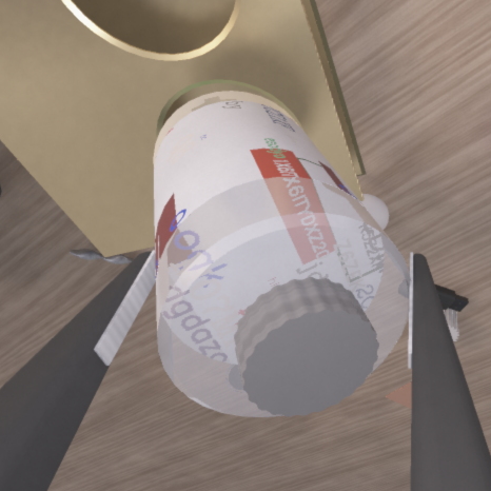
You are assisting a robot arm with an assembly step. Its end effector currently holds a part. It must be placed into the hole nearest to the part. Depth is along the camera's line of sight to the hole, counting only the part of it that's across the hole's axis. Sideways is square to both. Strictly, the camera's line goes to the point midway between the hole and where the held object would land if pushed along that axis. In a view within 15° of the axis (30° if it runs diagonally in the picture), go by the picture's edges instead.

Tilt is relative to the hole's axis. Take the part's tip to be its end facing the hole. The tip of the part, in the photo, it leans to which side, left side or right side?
left
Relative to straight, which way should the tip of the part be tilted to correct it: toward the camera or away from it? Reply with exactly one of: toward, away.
toward
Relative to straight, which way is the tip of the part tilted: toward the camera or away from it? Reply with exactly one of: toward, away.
away
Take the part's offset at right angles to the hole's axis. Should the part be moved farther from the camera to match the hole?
Yes
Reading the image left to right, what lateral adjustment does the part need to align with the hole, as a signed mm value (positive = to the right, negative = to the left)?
-1.9 mm
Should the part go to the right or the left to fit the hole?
It should go to the left.
